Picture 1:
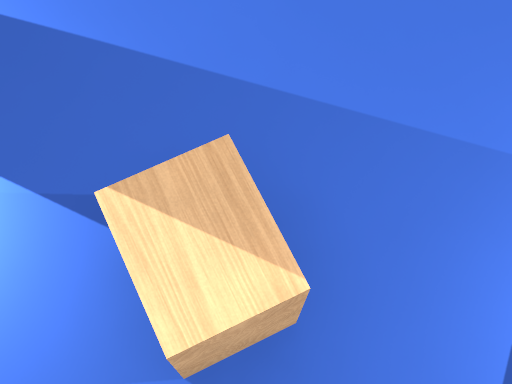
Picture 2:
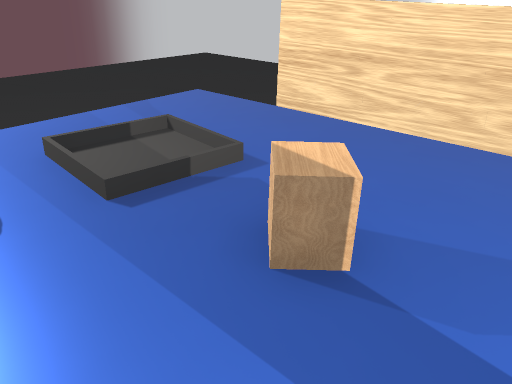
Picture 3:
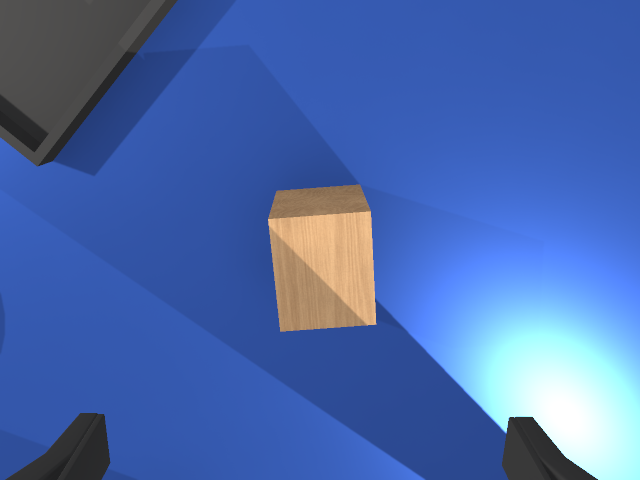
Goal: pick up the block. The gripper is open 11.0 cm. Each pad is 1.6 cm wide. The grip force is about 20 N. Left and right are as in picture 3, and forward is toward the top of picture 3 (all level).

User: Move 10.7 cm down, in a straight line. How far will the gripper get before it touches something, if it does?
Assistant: All the way

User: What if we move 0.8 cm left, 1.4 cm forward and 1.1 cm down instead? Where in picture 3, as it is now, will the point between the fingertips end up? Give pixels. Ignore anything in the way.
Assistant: [279, 374]

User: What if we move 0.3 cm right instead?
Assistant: [318, 439]

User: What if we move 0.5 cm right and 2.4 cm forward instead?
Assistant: [327, 364]

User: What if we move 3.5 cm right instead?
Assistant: [432, 438]
